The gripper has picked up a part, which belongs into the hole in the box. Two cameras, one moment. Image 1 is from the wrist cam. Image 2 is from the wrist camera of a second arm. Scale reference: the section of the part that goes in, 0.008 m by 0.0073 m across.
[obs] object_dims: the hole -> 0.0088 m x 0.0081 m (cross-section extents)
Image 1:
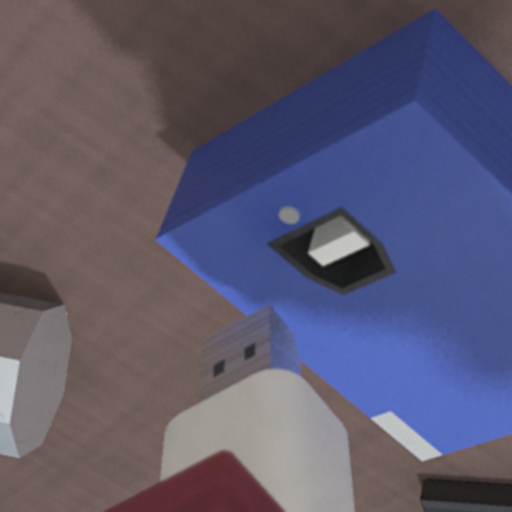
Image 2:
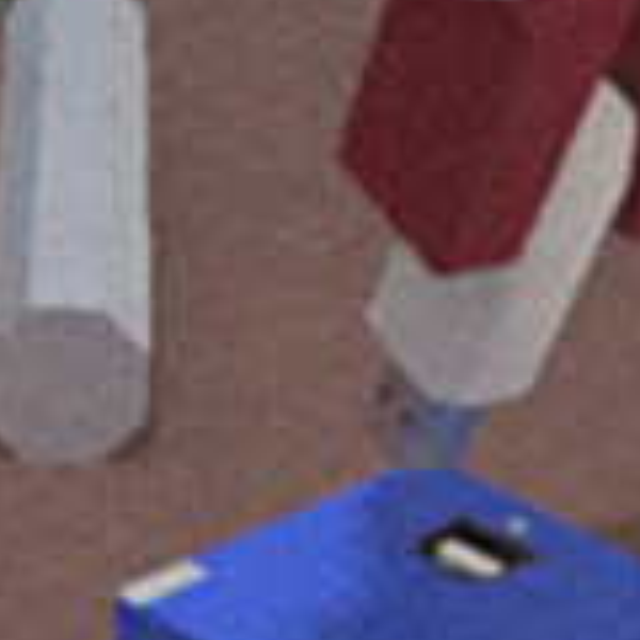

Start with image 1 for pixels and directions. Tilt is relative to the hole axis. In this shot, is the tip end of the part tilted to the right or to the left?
It's tilted to the left.
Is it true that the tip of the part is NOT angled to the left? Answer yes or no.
no
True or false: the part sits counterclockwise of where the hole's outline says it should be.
False.
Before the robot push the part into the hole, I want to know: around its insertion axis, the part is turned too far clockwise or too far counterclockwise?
Too far clockwise
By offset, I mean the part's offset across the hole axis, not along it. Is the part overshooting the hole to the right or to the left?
left
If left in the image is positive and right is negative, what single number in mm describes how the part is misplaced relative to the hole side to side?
+5.3 mm
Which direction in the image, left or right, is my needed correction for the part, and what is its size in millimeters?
Right, 5.3 mm
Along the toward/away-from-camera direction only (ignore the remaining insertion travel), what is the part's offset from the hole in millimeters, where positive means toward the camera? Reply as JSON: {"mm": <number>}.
{"mm": -7.2}
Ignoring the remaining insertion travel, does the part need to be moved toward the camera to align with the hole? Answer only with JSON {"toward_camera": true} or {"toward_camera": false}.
{"toward_camera": true}
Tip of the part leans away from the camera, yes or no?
Yes
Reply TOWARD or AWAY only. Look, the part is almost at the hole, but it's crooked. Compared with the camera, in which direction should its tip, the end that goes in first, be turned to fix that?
TOWARD
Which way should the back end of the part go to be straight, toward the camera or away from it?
Away from the camera, by 17°.
